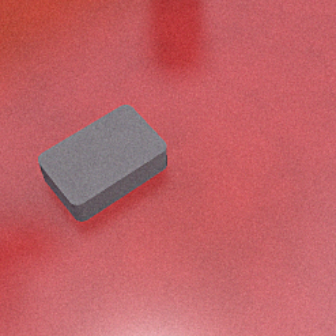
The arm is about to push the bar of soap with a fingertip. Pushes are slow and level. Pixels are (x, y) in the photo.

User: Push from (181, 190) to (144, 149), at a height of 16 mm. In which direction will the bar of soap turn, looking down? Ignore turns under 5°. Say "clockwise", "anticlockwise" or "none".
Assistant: anticlockwise
